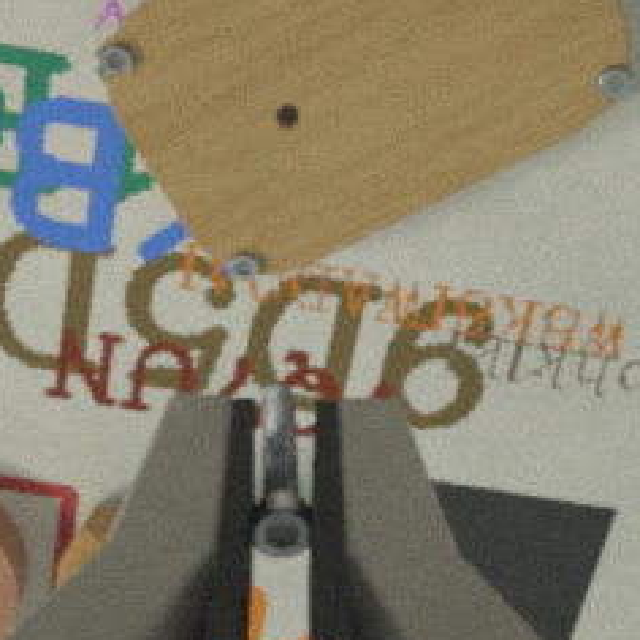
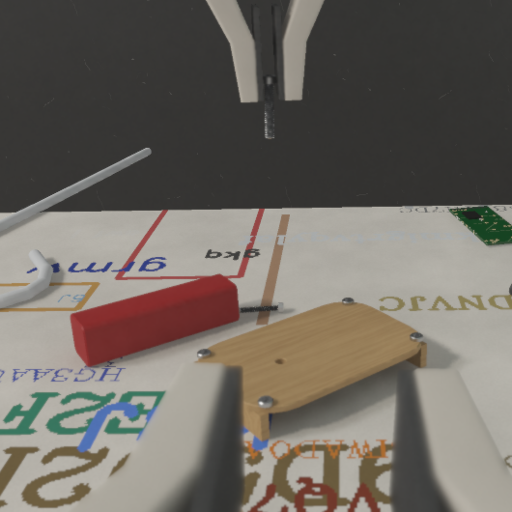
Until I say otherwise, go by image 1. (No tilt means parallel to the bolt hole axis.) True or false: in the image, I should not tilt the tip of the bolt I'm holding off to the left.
True

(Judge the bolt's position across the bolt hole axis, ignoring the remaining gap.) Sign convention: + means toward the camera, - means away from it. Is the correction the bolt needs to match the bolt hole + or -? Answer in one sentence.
The correction is +.

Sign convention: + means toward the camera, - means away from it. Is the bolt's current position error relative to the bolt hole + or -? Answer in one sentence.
The error is -.

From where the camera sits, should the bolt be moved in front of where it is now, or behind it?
in front
